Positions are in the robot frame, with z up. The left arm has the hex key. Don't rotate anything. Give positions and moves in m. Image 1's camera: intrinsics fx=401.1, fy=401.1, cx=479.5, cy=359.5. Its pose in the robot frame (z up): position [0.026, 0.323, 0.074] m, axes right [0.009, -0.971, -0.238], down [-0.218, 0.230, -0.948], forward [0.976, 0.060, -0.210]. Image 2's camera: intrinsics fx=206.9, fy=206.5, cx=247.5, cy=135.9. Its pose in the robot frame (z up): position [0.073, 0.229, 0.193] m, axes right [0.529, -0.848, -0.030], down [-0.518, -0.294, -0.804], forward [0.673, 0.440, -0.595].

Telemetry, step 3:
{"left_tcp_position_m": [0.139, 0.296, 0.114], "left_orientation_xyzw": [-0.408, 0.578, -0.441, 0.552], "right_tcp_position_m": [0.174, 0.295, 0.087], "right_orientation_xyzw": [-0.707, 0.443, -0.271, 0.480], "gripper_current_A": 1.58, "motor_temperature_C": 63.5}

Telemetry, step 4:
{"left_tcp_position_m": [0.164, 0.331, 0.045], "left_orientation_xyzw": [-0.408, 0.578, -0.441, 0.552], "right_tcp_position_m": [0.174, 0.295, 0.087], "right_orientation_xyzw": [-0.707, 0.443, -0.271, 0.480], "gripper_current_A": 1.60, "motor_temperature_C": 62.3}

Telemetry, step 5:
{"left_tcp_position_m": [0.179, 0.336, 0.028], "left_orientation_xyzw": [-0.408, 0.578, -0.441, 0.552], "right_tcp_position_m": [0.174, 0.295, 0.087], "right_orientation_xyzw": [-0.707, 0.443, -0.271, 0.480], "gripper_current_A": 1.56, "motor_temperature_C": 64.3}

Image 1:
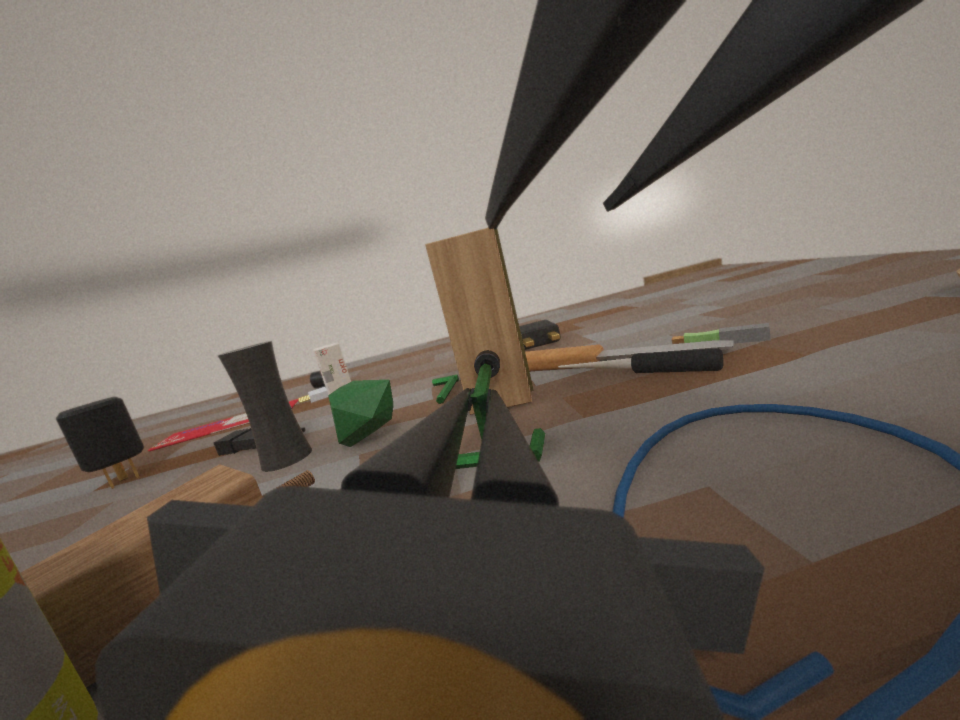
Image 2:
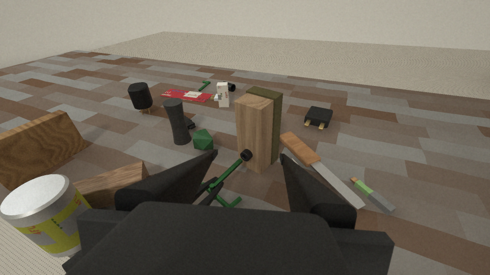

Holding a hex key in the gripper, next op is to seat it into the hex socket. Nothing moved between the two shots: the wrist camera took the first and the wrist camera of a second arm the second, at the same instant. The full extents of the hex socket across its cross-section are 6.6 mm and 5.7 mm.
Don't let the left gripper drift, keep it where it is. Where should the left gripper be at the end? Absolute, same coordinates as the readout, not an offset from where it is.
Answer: [0.179, 0.336, 0.028]

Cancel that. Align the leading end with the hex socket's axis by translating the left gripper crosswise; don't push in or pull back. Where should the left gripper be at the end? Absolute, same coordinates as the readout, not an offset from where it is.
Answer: [0.179, 0.336, 0.028]

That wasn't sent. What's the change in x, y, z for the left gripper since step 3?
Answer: [0.040, 0.040, -0.086]

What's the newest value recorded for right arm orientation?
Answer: [-0.707, 0.443, -0.271, 0.480]
